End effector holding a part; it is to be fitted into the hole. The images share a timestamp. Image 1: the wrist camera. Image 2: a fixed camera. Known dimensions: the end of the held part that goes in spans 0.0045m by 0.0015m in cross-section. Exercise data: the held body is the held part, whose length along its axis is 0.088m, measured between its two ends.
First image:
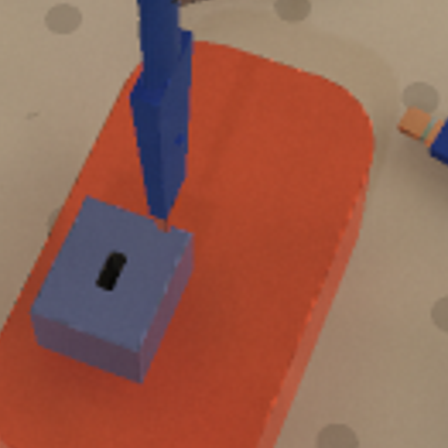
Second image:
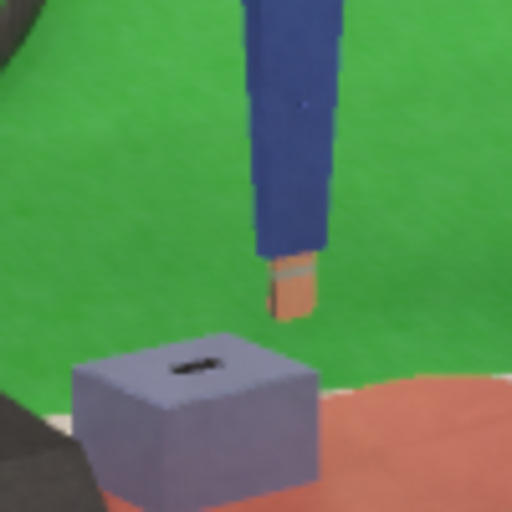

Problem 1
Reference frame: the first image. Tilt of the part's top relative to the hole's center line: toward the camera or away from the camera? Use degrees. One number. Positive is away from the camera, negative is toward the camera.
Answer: 0
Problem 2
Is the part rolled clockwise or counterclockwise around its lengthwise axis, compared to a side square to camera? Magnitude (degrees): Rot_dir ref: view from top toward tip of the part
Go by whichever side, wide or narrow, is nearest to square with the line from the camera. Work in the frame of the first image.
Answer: 25° clockwise
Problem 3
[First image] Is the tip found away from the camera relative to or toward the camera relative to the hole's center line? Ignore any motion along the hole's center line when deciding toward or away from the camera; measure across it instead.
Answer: Away
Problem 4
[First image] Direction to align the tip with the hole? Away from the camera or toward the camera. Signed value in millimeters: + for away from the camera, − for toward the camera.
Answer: -4
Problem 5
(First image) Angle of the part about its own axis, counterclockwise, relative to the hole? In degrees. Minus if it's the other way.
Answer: 0
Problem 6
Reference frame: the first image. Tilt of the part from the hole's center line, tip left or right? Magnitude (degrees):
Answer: 0°
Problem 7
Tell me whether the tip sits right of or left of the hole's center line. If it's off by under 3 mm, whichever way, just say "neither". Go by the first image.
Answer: Right
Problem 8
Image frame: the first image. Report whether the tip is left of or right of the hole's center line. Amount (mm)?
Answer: 8 mm right
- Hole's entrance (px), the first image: [111, 270]
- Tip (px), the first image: [168, 219]
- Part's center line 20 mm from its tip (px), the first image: [165, 136]
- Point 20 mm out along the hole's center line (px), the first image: [101, 194]
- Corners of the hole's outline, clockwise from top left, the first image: [111, 251], [127, 256], [111, 290], [95, 285]
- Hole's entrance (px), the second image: [196, 366]
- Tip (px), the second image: [290, 316]
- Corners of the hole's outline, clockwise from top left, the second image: [167, 368], [212, 358], [225, 364], [180, 374]
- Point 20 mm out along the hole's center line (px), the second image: [196, 157]
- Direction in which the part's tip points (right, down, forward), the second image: [-0.04, 0.95, 0.30]
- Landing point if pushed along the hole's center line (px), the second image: [290, 366]
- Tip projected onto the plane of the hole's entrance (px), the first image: [169, 236]
